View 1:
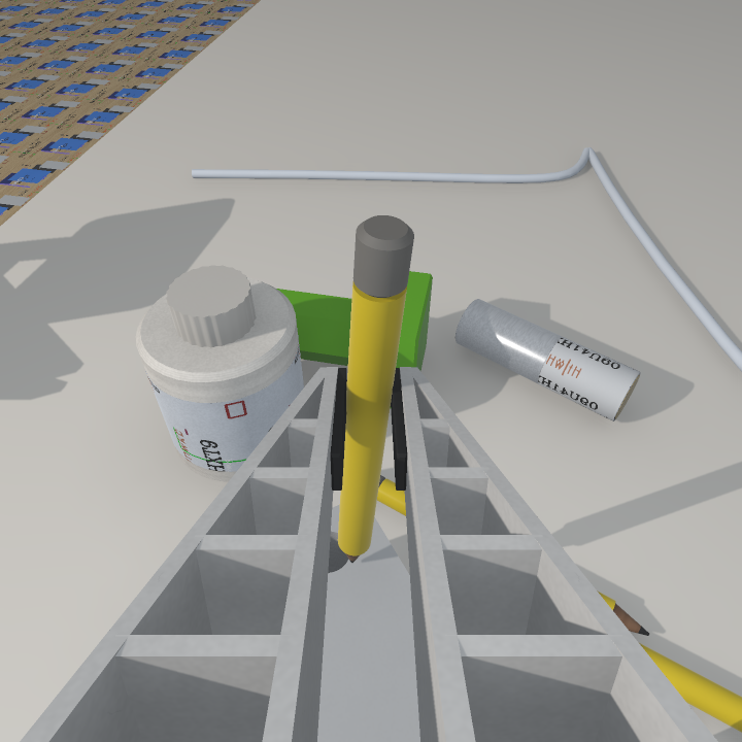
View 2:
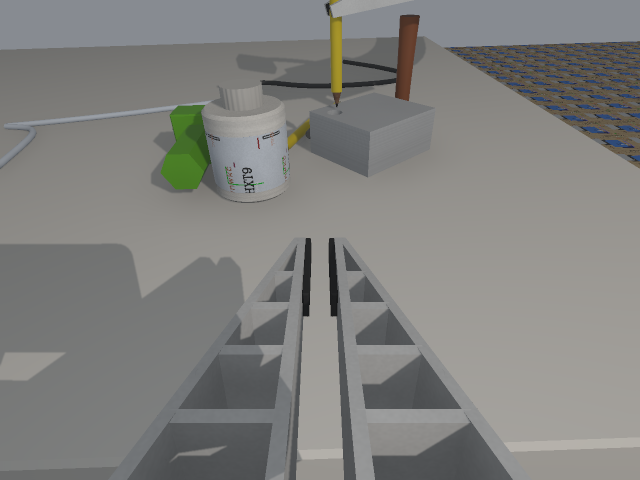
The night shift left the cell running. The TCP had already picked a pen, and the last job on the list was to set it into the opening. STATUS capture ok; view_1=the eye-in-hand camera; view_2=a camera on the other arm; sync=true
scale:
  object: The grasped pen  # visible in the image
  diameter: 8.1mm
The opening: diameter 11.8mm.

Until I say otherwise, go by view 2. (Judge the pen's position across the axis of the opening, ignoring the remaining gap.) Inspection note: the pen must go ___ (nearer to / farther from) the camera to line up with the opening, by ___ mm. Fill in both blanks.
Nearer to, 7.2 mm

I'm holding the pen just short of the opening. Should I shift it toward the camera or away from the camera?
I should shift it toward the camera.

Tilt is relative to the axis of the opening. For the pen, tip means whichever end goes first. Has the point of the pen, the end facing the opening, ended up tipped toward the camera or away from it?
Toward the camera

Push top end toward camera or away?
toward

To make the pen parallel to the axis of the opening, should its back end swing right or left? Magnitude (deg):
Right, 1°
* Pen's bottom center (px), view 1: (352, 561)
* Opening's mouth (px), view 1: (327, 551)
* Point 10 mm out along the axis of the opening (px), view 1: (326, 532)
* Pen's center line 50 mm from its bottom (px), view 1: (363, 444)
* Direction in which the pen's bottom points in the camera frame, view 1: [-0.07, 0.69, 0.72]
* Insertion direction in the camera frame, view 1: [0.00, 0.69, 0.72]
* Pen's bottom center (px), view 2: (336, 107)
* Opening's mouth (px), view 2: (334, 112)
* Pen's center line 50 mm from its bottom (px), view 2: (335, 32)
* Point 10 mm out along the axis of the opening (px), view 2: (334, 98)
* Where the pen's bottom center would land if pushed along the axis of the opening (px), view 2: (336, 109)
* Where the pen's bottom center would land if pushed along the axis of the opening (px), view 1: (352, 564)

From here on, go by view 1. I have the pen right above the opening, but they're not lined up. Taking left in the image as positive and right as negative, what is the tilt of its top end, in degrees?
-4°

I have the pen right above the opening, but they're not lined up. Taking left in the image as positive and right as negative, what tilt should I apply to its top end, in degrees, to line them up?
4°
